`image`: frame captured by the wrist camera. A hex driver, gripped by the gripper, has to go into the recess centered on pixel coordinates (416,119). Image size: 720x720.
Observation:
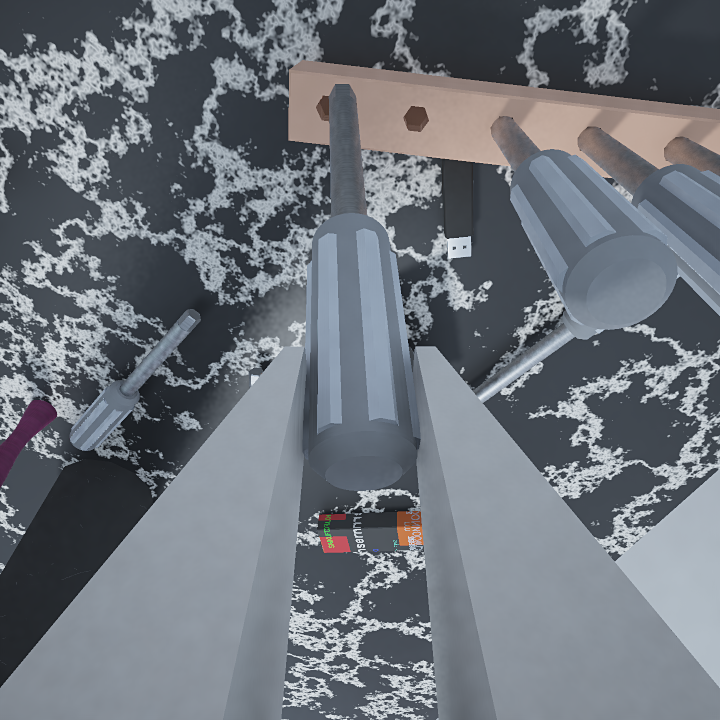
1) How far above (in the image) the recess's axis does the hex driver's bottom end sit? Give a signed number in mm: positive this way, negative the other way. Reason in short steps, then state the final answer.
Tip at [342, 95], recess at [416, 119]
Gap along the axis ≈ 18.9 mm
Pushed straight in, it lands at [346, 87]
Its miss has a component of 30.9 px toward the top of the picture
Scale that way ≈ 2.81 px/mm
Offset = 30.9 / 2.81 = 11.0 mm
So: 11.0

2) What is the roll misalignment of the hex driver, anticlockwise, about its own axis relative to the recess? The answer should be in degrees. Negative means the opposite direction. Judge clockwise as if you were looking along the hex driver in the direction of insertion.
5

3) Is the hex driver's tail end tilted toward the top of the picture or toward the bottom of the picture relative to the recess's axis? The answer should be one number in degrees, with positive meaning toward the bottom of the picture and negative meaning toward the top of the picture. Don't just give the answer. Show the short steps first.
Tip at [342, 95]
50 mm back along its center line: [346, 172]
If it were straight, that would be at [326, 125]
The difference has a component of 48.2 px toward the bottom of the picture
At about 3.66 px/mm, that's 48.2 / 3.66 = 13.2 mm
Its tail end leans asin(13.2 / 50) = 15° that way, so its tip points toward the top of the picture
So: 15

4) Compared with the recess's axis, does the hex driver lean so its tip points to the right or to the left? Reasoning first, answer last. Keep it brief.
Tip at [342, 95]
50 mm back along its center line: [346, 172]
If it were straight, that would be at [326, 125]
The difference has a component of 18.6 px to the right
At about 3.46 px/mm, that's 18.6 / 3.46 = 5.4 mm
Its tail end leans asin(5.4 / 50) = 6° that way, so its tip points to the left
So: left
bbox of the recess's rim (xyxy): [403, 106, 428, 131]
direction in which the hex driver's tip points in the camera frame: [-0.05, -0.78, 0.62]
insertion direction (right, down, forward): [0.06, -0.59, 0.81]
